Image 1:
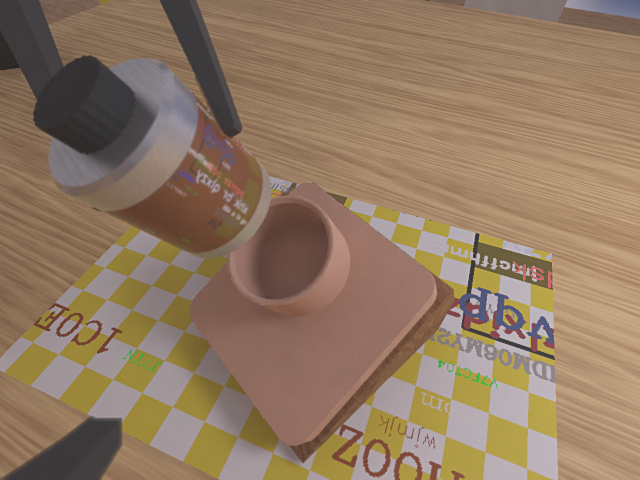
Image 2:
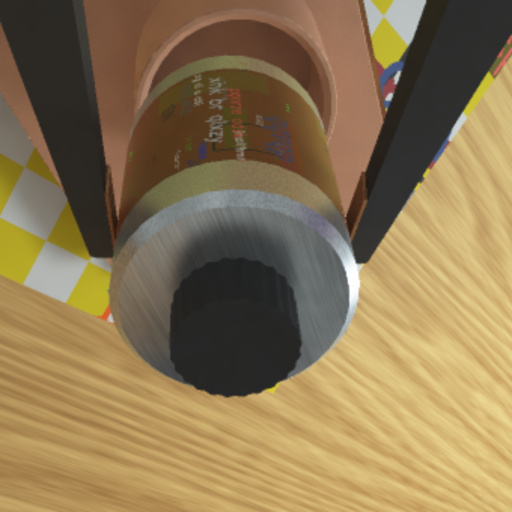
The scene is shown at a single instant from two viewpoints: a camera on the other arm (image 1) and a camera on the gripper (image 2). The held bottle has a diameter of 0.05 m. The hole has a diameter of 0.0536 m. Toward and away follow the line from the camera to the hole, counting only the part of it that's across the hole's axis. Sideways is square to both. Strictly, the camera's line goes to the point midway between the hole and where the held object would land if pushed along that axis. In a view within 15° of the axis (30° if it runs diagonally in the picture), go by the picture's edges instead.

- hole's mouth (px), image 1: [278, 247]
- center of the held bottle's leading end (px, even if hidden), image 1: [223, 206]
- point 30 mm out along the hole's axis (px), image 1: [249, 225]
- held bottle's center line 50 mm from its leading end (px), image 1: [132, 140]
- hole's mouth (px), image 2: [235, 120]
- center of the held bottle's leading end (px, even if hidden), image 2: [226, 157]
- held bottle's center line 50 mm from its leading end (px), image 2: [231, 277]
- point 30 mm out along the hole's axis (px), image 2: [242, 175]
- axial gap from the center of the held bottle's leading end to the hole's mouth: 38 mm
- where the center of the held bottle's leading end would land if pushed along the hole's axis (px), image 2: [218, 87]
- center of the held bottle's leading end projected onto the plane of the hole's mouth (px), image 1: [263, 237]
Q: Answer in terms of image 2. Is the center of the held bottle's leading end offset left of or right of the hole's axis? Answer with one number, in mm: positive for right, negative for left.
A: -4
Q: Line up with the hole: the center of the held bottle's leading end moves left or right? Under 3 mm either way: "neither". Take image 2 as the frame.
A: right
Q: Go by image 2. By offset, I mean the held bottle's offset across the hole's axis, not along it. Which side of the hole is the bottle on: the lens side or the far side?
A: the lens side
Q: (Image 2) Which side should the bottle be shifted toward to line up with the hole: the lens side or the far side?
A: the far side
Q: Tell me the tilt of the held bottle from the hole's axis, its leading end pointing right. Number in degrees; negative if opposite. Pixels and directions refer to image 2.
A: 2
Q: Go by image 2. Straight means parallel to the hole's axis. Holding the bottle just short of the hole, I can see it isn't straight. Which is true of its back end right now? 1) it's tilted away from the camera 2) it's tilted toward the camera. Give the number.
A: 2
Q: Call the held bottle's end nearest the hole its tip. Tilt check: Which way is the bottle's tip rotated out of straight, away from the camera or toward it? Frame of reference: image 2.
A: The tip is rotated 2° away from the camera.
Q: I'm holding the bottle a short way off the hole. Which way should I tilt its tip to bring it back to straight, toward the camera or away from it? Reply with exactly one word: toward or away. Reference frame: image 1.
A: away
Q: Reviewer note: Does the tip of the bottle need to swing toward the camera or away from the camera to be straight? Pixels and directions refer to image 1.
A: The tip needs to swing 3° away from the camera.
